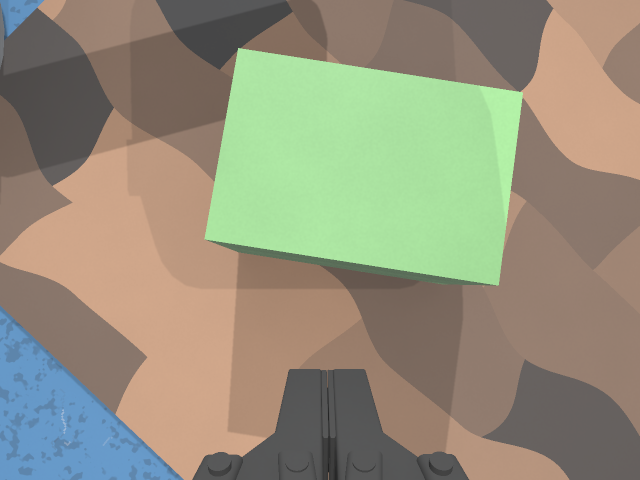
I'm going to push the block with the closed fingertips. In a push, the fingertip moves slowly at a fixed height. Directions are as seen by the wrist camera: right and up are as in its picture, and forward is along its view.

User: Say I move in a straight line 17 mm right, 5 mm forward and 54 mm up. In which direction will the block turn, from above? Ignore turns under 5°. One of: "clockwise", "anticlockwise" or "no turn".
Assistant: anticlockwise

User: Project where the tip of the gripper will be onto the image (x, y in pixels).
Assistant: [388, 190]

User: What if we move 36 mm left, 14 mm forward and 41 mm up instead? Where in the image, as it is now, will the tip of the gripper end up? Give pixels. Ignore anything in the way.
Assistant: [199, 237]

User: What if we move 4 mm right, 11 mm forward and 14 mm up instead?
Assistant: [339, 333]

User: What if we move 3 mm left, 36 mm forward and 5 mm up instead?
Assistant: [314, 346]
